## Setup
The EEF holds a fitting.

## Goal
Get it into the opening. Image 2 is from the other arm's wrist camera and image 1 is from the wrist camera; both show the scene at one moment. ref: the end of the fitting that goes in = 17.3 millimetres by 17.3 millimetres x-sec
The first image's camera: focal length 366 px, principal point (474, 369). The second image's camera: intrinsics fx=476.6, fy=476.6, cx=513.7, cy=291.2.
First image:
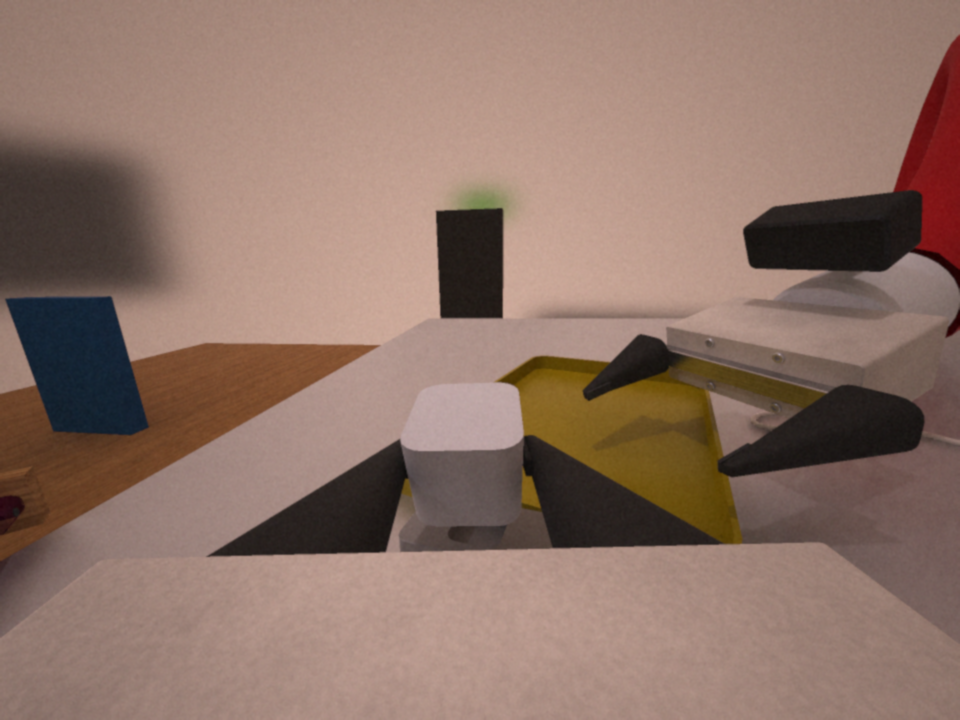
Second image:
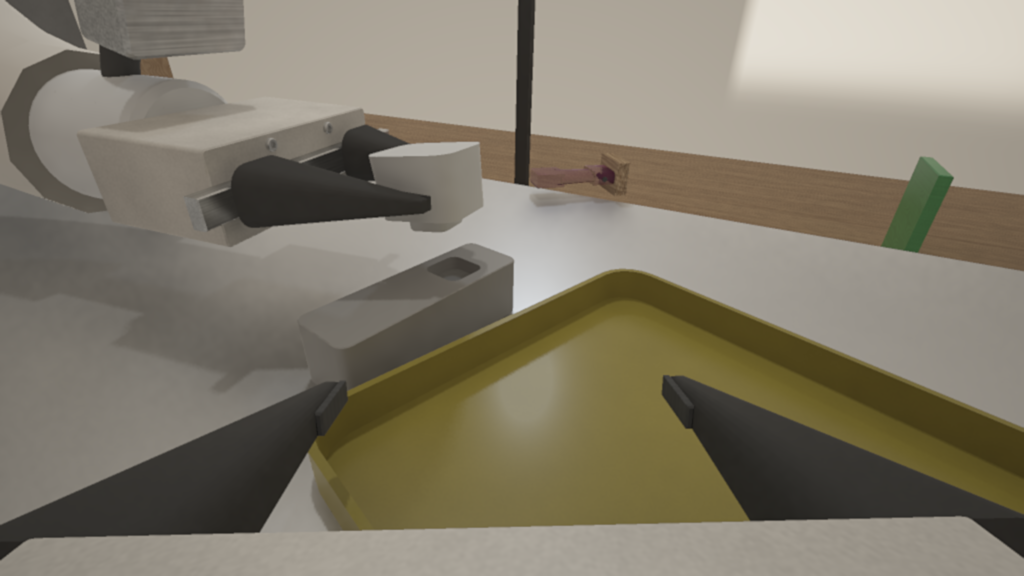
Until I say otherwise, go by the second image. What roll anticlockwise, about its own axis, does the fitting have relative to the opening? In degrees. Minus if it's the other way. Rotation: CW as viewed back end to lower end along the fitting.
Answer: 16
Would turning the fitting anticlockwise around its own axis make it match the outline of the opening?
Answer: No
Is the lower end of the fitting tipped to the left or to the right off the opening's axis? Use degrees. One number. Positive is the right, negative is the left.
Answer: 5
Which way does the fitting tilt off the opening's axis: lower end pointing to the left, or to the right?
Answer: Right
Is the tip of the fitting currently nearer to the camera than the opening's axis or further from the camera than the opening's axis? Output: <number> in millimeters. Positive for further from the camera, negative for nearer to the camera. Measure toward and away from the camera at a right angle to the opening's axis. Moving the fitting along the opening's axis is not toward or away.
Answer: 5.3
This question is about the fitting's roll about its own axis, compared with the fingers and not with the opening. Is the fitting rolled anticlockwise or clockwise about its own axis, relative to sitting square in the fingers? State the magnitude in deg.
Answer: Clockwise, 5°
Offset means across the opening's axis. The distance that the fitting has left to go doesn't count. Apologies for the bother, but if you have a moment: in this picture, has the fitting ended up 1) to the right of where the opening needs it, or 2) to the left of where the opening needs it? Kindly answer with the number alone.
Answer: 2
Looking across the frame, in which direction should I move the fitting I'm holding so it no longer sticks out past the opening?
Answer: To the right.
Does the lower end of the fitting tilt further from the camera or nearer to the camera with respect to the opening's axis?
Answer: Nearer
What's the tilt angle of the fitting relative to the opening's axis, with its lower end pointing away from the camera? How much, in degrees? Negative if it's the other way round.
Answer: -6
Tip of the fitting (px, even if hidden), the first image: (472, 496)
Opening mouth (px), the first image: (478, 526)
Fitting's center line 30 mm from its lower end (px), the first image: (465, 413)
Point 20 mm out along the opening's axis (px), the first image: (477, 475)
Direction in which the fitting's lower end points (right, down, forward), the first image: [0.06, 0.92, 0.39]
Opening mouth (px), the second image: (453, 268)
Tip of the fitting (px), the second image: (437, 225)
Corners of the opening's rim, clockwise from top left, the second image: (422, 269), (454, 255), (484, 267), (453, 282)
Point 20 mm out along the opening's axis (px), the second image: (451, 223)
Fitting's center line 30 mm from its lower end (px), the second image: (425, 150)
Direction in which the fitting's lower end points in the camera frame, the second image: [0.08, 0.91, 0.42]
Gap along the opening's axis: 17.2 mm
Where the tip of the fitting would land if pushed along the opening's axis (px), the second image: (439, 263)
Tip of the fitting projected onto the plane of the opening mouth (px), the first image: (473, 542)
